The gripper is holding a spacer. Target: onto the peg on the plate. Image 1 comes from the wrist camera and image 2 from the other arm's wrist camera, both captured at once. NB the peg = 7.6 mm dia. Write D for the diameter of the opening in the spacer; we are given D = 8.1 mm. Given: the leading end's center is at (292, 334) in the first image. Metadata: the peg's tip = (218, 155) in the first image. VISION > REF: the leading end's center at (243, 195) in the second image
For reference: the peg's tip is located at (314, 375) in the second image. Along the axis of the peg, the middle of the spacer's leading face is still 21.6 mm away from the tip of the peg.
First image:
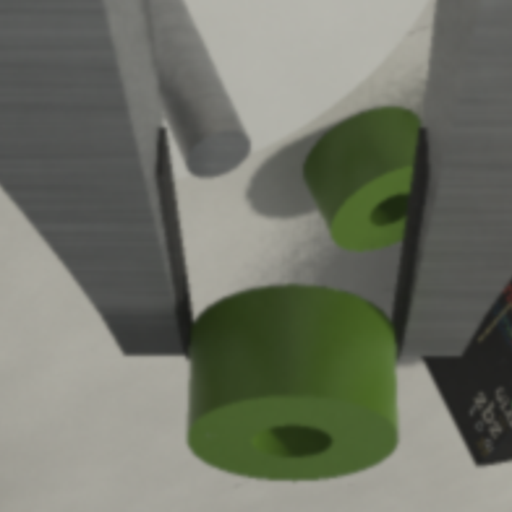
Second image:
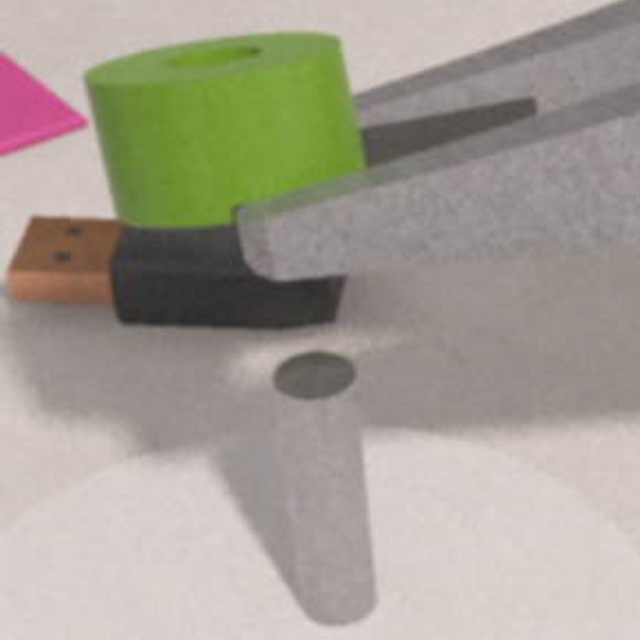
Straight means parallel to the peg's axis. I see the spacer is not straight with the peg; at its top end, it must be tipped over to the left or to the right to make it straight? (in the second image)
It must be tipped to the right.
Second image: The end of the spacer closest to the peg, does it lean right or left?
It leans right.
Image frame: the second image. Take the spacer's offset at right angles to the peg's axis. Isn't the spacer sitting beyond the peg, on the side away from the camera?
No
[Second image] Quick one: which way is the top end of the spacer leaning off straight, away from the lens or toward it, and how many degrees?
Away from the lens, 21°
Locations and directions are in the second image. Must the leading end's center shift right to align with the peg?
Yes
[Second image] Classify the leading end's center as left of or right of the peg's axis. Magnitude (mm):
4.2 mm left
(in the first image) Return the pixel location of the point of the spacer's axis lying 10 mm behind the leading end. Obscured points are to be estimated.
(292, 420)
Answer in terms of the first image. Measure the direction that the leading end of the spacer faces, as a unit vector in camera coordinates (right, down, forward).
[0.00, -0.90, 0.43]
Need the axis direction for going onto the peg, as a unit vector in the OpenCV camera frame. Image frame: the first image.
[-0.37, -0.83, 0.41]
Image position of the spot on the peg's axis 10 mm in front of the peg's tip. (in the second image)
(304, 290)
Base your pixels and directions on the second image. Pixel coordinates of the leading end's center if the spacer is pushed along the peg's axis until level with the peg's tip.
(268, 386)
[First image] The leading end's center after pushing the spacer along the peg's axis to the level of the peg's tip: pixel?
(222, 178)
